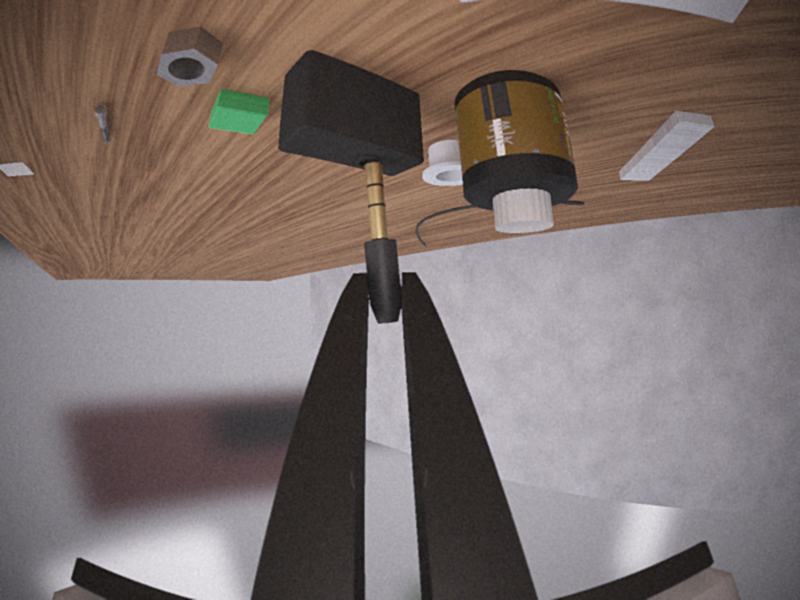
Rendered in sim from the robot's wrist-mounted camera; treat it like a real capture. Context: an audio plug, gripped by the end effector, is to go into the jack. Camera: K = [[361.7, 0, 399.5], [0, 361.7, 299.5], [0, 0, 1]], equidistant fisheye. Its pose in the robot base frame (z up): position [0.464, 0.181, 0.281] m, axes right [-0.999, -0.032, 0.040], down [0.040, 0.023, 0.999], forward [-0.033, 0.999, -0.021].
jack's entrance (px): (367, 163)
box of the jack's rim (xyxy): [358, 159, 376, 166]
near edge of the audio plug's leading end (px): (372, 160)
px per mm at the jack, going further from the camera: 1.0
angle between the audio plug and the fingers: 55 degrees
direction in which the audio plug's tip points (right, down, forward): [-0.10, -0.99, -0.02]
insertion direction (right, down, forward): [-0.04, -1.00, 0.02]
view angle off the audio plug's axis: 69 degrees
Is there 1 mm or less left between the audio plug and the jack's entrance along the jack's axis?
yes
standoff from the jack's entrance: 0.0 cm
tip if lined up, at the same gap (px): (367, 164)
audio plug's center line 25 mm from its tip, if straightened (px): (374, 227)
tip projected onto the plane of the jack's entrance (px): (372, 162)
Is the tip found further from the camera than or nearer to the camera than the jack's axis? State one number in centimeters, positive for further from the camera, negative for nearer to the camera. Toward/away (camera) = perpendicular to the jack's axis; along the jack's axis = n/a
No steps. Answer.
-0.1
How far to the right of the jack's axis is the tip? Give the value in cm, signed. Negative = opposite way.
0.2
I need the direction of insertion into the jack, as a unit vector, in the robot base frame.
[0.00, 0.00, -1.00]
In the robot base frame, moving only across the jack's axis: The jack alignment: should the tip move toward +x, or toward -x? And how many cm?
+x, 0.2 cm
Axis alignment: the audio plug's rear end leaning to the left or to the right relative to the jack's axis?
right
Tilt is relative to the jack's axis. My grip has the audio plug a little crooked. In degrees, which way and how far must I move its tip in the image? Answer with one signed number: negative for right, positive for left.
-3°
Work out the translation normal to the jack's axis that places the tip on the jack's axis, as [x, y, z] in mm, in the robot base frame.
[2.0, 0.8, 0.0]
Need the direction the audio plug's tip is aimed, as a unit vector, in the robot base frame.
[0.06, -0.04, -1.00]
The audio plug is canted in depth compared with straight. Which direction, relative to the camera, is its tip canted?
Toward the camera
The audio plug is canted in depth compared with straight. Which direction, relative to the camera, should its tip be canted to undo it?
Away from the camera
